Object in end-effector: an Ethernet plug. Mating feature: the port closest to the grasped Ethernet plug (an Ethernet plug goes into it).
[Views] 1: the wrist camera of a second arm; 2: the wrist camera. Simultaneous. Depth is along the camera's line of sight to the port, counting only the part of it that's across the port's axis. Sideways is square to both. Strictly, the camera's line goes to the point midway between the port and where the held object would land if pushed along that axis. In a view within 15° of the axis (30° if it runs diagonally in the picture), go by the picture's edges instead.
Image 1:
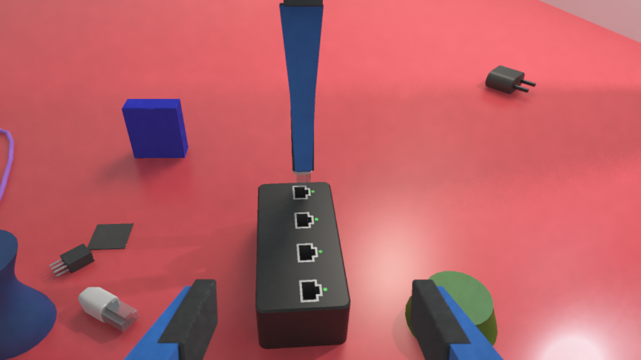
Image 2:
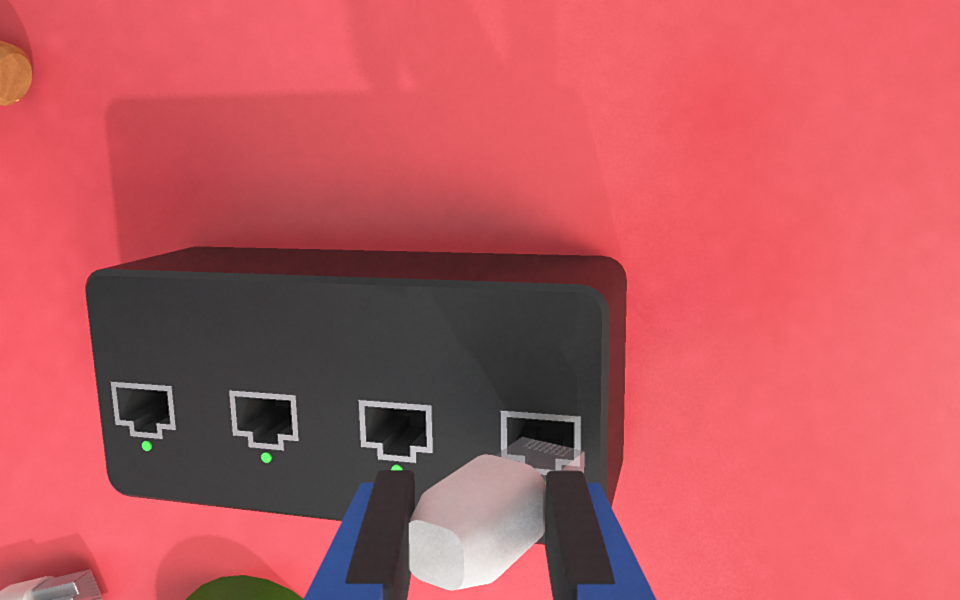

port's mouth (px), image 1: (299, 192)
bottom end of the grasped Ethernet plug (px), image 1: (301, 180)
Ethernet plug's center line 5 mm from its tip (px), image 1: (301, 176)
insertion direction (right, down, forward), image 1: [-0.02, 0.79, 0.61]
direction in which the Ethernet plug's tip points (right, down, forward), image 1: [-0.05, 0.59, 0.81]
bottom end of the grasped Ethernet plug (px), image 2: (553, 461)
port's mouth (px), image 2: (540, 438)
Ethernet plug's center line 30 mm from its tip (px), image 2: (454, 538)
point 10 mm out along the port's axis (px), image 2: (528, 460)
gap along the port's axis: 7.0 mm
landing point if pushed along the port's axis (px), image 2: (560, 446)
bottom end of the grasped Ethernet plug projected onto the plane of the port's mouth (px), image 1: (301, 188)
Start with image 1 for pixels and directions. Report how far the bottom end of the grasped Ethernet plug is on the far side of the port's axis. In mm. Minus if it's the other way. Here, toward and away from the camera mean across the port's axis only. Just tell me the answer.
3.6
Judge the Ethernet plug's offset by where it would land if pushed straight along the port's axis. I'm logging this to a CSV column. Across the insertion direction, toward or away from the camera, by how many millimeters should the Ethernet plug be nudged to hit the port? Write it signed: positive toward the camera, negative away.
3.6
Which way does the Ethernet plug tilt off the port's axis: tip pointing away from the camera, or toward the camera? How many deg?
away, 16 degrees
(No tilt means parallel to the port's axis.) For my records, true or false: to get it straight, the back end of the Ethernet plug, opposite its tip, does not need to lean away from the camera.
False
